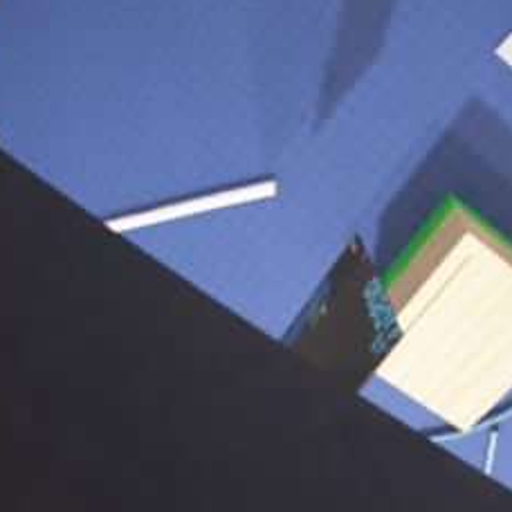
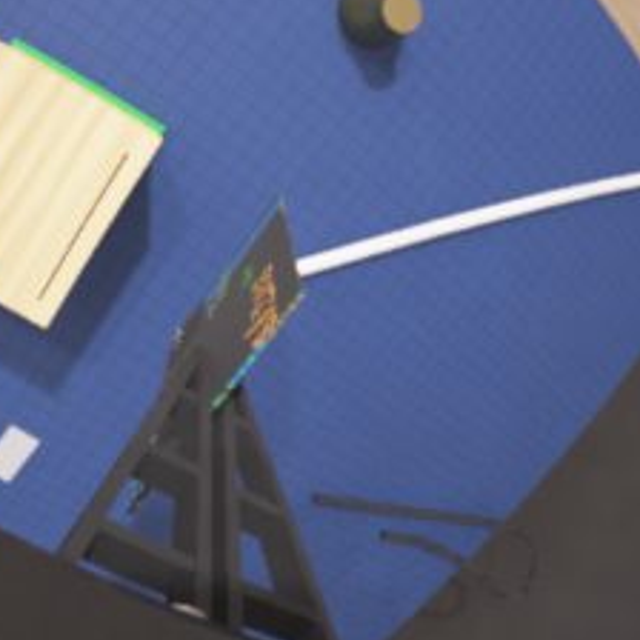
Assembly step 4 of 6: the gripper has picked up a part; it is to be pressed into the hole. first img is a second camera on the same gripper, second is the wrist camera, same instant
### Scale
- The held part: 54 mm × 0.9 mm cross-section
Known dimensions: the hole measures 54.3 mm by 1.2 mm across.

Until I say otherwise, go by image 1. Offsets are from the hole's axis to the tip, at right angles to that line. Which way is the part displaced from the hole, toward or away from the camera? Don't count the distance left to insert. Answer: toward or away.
toward

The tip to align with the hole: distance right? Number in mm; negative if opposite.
43

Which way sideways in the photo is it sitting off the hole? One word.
left

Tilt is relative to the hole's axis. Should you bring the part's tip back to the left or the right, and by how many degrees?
The right, 10°

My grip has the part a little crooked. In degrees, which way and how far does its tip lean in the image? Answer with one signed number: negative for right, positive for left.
10°

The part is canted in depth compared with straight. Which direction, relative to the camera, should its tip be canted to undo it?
Toward the camera

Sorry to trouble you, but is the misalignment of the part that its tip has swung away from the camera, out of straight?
Yes

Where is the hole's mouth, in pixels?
(426, 307)

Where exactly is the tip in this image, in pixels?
(315, 291)

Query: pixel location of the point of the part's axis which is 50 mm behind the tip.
(320, 354)

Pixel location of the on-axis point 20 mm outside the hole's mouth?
(428, 329)

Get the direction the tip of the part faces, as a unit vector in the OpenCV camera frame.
[-0.05, -0.38, 0.92]

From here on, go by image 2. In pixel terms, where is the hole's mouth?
(81, 228)

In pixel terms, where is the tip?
(225, 268)

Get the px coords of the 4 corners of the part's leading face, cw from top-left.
(274, 196), (277, 198), (179, 335), (176, 334)

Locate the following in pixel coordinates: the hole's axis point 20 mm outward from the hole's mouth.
(76, 243)

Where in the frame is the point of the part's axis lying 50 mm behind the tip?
(217, 335)

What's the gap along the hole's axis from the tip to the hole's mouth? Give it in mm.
15 mm

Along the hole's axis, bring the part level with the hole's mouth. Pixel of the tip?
(218, 255)

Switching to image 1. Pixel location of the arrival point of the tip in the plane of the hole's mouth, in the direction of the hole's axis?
(321, 277)

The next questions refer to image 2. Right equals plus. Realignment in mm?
-42 mm
